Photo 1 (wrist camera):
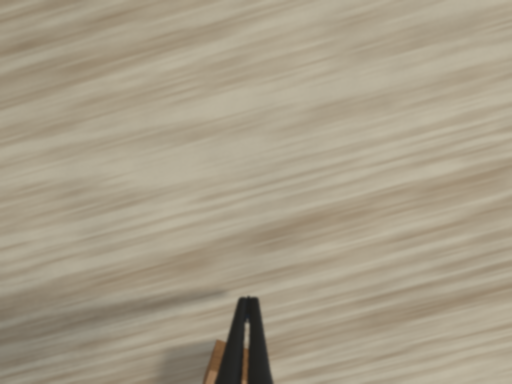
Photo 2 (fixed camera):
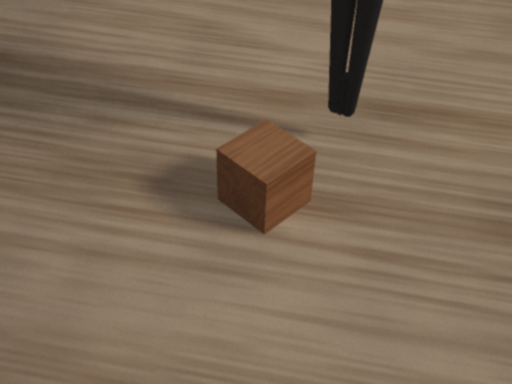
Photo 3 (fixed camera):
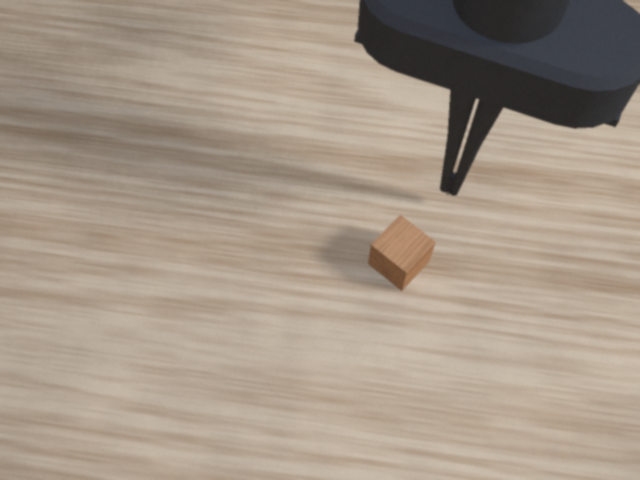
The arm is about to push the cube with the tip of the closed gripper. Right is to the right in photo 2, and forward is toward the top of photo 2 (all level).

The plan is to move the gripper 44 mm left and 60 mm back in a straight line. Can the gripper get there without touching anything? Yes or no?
No
